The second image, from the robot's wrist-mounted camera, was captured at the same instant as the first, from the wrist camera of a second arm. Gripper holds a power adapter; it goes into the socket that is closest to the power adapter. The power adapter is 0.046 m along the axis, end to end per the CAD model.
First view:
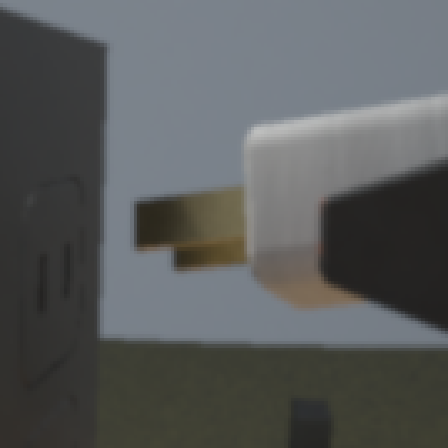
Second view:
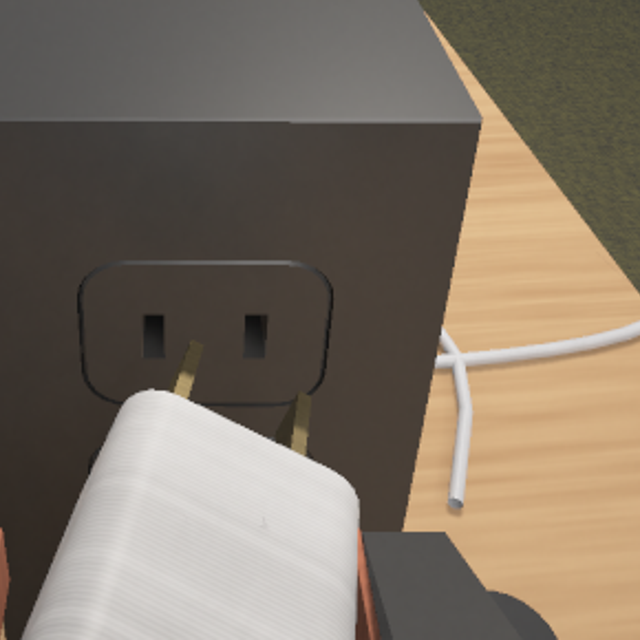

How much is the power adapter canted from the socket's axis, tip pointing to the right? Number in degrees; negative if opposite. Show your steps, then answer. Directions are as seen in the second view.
Tip at (240, 386)
20 mm back along its center line: (207, 534)
If it were straight, that would be at (254, 567)
The difference has a component of 45.7 px to the left
At about 11.18 px/mm, that's 45.7 / 11.18 = 4.1 mm
Its tail end leans asin(4.1 / 20) = 12° that way, so its tip points to the right
Answer: 12

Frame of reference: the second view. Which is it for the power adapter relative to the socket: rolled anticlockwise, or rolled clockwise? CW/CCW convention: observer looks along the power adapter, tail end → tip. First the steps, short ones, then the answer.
Across its tip, its midline runs from (181, 358) to (300, 415)
Matched to the socket, that would run from (177, 376) to (305, 397)
So it's rolled about 20° clockwise
Answer: Clockwise

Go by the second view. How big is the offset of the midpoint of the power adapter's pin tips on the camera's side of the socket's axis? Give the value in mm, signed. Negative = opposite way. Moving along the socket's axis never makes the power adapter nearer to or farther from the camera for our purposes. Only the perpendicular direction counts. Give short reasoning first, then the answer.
The second view: tip at (240, 386), socket at (204, 337)
The first view: tip at (154, 238), socket at (55, 277)
Let g be the gap along the axis, d the offset away from the second view's camera, and s the offset to the right in the second view
s ≈ 3.9 mm
In the second view it looks 5.3 mm out along the axis: 0.73 g + 0.69 d - 0.02 s = 5.3
In the first view it looks -5.9 mm across the axis (down is positive): 0.97 d - 0.23 s = -5.9
Solving: g = 12.2 mm, d = -5.2 mm
Answer: 5.2

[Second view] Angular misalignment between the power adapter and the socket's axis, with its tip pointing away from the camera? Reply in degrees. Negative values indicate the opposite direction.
11

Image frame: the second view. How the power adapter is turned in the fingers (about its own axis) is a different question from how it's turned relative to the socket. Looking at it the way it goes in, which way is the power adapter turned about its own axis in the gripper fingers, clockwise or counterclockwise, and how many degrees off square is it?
21° clockwise

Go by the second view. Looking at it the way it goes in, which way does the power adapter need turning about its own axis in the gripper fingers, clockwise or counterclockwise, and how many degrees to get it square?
21° counterclockwise

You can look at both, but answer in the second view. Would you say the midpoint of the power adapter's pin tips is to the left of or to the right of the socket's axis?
Right

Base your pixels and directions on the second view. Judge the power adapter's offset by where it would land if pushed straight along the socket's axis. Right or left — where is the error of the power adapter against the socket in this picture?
Right

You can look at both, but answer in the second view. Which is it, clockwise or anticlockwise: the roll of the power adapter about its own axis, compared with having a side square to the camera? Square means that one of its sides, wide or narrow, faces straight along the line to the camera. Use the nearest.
Clockwise
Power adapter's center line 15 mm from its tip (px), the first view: (265, 224)
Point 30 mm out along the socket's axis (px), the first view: (289, 290)
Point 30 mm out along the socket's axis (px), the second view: (213, 578)
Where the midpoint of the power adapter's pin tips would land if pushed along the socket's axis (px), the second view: (234, 305)
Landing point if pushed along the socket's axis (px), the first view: (63, 233)

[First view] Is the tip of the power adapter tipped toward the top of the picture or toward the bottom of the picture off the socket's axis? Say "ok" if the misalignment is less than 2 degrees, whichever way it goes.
Down

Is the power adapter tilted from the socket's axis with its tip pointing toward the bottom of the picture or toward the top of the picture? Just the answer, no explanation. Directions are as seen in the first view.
Down
